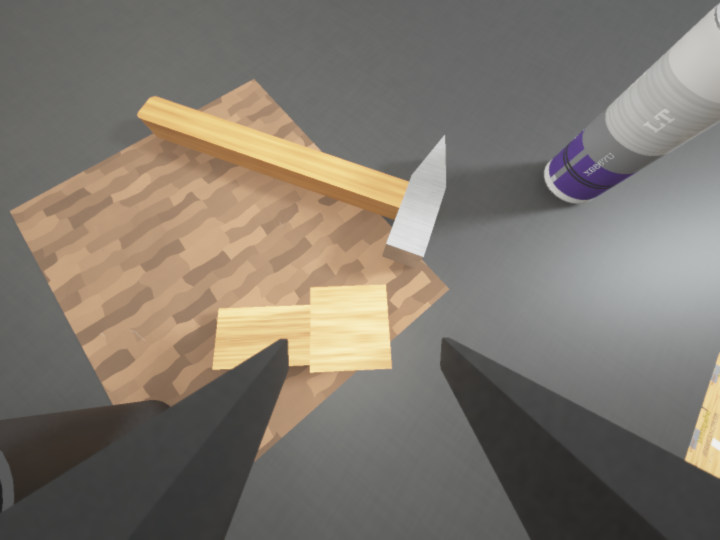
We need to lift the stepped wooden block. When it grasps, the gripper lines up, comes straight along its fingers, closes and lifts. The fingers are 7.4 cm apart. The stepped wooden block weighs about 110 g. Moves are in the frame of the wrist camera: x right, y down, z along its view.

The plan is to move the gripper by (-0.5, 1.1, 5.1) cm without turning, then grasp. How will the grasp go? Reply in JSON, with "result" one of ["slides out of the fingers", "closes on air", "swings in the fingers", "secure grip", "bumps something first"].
{"result": "secure grip"}
